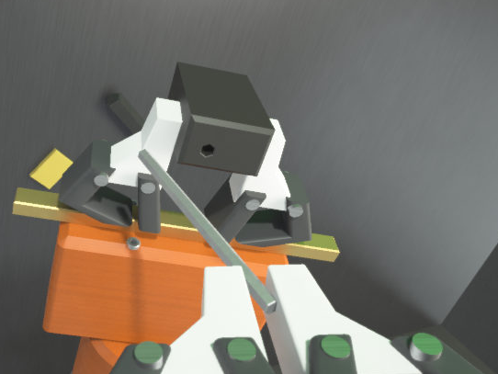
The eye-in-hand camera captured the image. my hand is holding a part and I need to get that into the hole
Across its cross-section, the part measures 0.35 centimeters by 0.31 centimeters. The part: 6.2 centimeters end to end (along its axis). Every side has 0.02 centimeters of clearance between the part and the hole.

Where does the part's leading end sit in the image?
(143, 154)

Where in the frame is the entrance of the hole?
(207, 150)

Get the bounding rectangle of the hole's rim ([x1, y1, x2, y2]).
[201, 144, 214, 156]

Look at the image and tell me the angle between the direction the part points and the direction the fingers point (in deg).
21 degrees

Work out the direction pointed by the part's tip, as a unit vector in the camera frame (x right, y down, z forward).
[-0.39, -0.51, 0.77]

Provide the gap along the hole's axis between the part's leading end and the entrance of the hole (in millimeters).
4.1 mm

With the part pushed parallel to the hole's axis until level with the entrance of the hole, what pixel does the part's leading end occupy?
(142, 146)

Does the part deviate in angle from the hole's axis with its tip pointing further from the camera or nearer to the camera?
Nearer

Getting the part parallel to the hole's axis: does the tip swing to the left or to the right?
Right

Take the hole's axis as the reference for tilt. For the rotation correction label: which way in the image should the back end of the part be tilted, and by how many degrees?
Left, 20°

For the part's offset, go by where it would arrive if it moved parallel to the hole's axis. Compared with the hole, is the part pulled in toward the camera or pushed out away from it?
Pulled in
